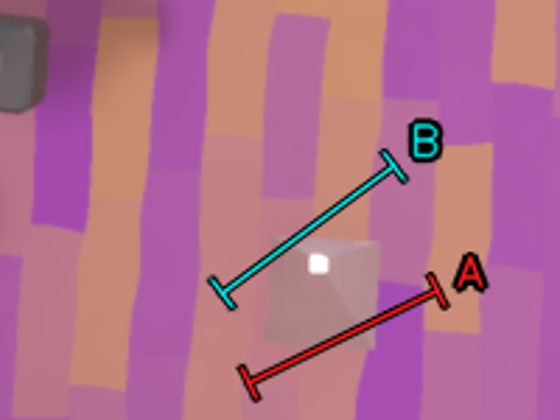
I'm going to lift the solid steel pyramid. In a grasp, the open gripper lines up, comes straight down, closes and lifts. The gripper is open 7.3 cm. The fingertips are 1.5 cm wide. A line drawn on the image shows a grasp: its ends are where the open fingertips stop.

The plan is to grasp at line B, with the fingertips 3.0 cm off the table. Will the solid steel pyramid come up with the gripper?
No.
